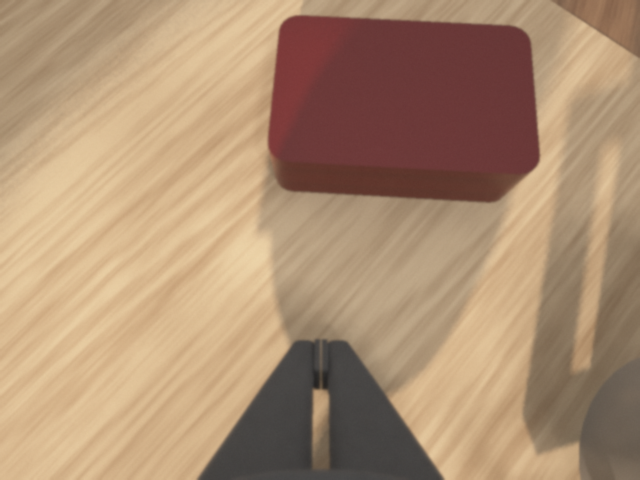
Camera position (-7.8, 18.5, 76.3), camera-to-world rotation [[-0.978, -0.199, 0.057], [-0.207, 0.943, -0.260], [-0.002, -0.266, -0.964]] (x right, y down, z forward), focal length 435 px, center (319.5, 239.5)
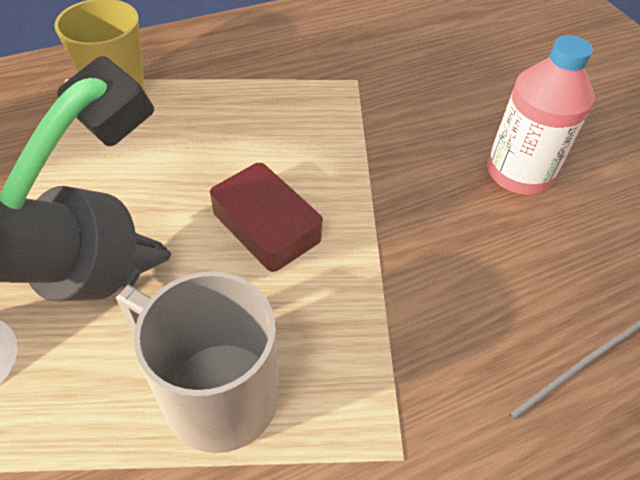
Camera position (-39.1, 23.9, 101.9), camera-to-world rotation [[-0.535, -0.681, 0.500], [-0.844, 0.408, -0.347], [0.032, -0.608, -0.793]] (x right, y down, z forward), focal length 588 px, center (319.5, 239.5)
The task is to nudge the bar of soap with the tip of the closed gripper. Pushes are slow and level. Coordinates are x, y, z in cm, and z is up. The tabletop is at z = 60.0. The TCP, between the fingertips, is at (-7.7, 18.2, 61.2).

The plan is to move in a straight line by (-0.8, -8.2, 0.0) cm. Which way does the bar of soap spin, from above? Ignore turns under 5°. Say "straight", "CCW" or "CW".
straight

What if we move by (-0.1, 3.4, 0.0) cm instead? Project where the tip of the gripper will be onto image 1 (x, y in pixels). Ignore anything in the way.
(302, 458)
